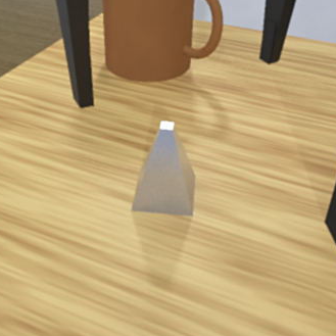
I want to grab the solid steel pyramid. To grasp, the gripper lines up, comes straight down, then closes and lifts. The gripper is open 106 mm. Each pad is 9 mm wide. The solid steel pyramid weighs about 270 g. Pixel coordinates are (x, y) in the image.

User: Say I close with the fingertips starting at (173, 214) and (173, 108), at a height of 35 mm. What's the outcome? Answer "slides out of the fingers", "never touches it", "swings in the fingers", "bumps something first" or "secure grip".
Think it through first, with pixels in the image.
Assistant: Way in: clear.
The fingers overlap it by 19 mm from their tips.
Width at the pads: 18 mm
Once gripped, the pads press on it about 15° from head-on.
Weight: about 270 g
Center of mass: (165, 173), 5 mm horizontally from the middle of where it's gripped
The pads can hold that.
Answer: secure grip
